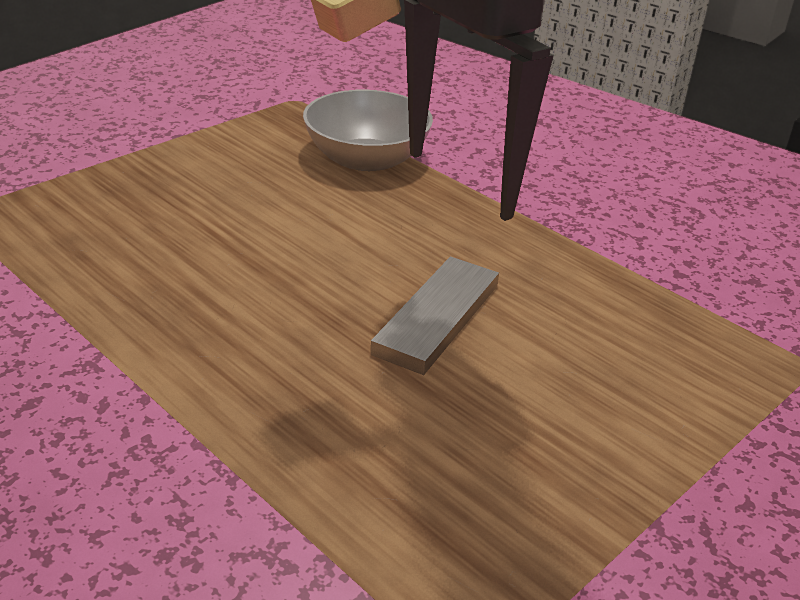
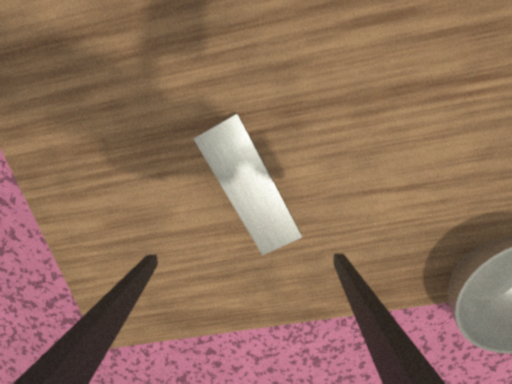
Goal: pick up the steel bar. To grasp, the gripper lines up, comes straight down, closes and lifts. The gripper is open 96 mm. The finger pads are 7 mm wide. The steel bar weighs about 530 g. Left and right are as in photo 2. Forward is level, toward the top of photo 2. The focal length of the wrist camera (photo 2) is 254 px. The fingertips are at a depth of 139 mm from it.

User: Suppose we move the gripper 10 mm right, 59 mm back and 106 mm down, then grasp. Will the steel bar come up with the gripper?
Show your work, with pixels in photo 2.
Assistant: Open fingertips: [214, 252] and [309, 251]
Their height above the table: 4 mm
Way in: clear.
The fingers overlap it by 9 mm from their tips.
They only catch its edge, so the first finger pushes it aside.
Answer: No

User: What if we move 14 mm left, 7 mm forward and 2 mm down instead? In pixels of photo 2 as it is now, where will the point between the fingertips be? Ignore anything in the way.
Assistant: [218, 244]

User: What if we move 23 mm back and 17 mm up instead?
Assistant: [243, 317]

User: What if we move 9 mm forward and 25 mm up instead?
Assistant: [240, 272]

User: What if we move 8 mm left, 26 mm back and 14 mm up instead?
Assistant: [228, 316]
